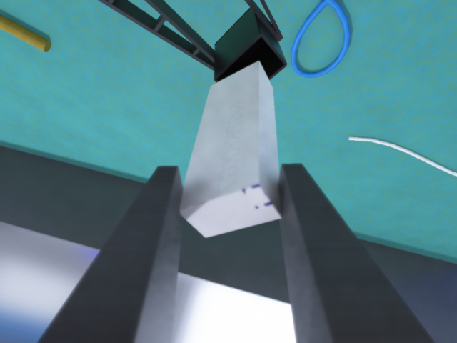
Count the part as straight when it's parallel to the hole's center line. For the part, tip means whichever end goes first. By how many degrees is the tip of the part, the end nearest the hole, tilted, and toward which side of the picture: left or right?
5.8° to the right
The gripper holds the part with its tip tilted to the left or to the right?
The tip is tilted to the right.
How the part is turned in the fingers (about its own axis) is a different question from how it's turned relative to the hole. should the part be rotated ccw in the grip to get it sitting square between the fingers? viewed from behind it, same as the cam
no
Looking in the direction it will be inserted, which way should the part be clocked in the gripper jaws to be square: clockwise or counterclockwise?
Clockwise
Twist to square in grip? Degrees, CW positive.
+29.2°
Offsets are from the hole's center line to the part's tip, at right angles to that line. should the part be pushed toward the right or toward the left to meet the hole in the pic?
toward the right
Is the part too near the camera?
No
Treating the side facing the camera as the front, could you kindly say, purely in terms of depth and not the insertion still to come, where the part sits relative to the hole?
Behind it
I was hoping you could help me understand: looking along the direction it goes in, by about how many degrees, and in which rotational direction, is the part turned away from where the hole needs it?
13.6° clockwise
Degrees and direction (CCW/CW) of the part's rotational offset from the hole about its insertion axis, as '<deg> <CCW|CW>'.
13.6 CW
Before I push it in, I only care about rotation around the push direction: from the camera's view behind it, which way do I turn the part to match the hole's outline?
Counterclockwise
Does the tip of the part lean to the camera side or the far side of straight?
It leans to the far side, by 3.0°.
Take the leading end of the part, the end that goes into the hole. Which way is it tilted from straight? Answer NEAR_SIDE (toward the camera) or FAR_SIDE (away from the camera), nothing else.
FAR_SIDE
